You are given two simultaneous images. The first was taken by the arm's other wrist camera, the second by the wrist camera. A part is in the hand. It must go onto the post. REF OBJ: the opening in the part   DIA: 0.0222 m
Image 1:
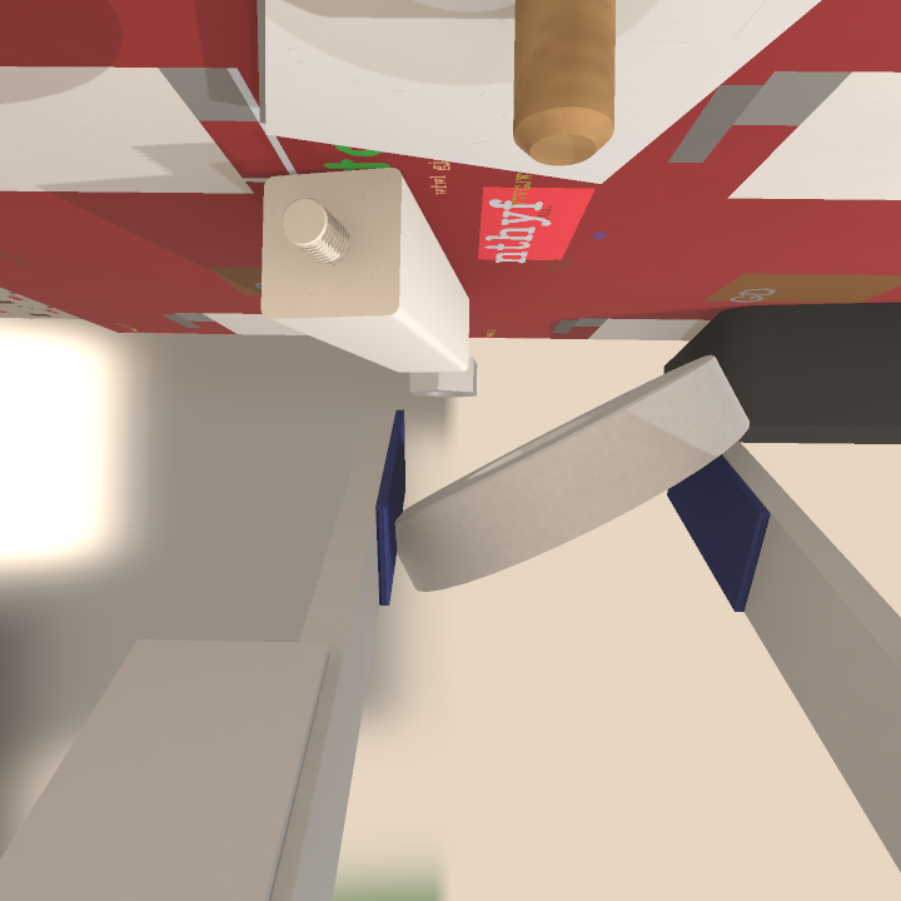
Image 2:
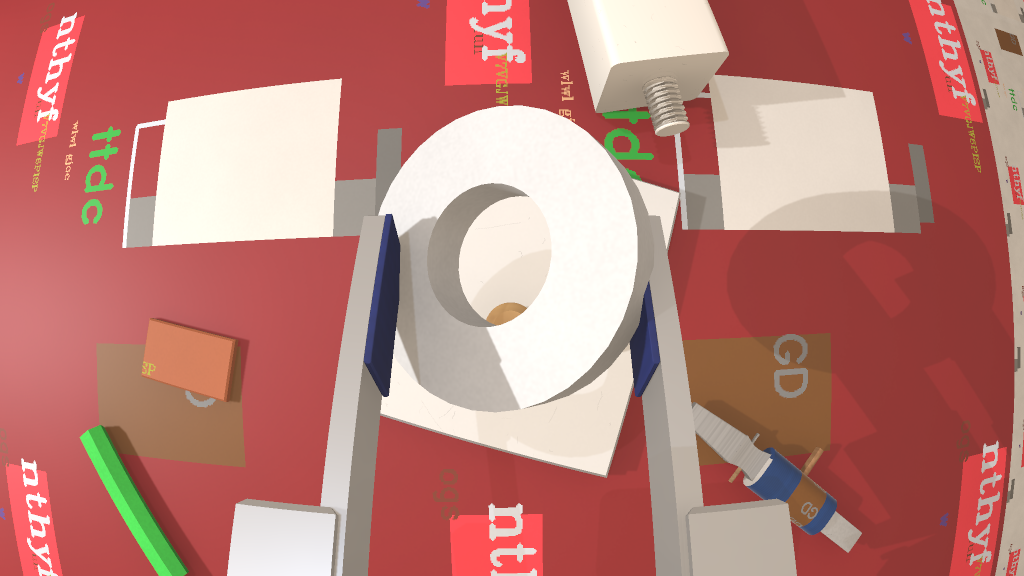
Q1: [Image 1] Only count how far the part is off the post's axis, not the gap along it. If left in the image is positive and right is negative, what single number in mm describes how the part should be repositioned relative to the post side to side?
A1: -2.2 mm
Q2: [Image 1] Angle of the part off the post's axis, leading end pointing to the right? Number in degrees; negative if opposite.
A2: -28
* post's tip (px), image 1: x=562, y=150
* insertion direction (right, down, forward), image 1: [0.02, -1.00, 0.02]
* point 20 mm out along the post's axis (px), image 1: x=560, y=317
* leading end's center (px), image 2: x=514, y=261
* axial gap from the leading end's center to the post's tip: 34.3 mm
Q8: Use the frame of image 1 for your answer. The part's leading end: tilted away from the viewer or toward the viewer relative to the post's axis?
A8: toward
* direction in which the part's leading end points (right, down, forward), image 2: [0.48, 0.08, 0.87]
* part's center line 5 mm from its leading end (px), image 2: x=499, y=257
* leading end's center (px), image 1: x=540, y=440
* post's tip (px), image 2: x=510, y=328
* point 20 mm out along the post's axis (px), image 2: x=510, y=326
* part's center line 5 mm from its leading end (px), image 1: x=558, y=473
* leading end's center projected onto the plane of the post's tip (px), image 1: x=544, y=187
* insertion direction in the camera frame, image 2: [0.00, 0.09, 1.00]
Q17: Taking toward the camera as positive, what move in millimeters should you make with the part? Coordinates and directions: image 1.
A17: 10.2 mm
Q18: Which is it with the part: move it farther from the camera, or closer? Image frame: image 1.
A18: Move it closer to the camera, 10.2 mm.
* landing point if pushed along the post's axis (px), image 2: x=513, y=281
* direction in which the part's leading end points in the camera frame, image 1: [-0.46, -0.89, 0.02]
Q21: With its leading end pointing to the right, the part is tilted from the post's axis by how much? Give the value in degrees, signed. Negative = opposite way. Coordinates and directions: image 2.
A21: 29
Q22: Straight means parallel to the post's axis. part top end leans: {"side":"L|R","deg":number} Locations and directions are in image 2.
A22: {"side":"L","deg":29}
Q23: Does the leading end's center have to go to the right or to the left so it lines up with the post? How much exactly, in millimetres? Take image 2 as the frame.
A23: left, 0.7 mm
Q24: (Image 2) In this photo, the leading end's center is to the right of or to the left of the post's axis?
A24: right
